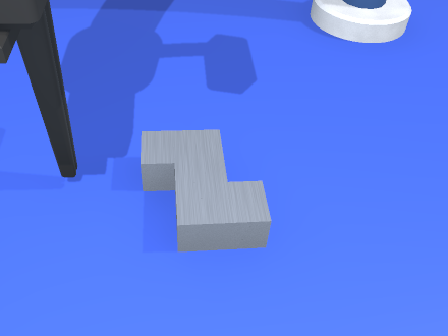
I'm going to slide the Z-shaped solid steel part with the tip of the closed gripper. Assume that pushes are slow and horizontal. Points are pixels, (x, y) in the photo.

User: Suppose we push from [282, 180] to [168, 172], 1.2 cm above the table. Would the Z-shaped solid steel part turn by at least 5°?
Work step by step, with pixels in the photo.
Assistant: In the photo, it goes mostly left.
The center of mass is at [200, 186].
The push's line passes above the center of mass.
Pushing left, above the center of mass, turns it counterclockwise.
Answer: Yes
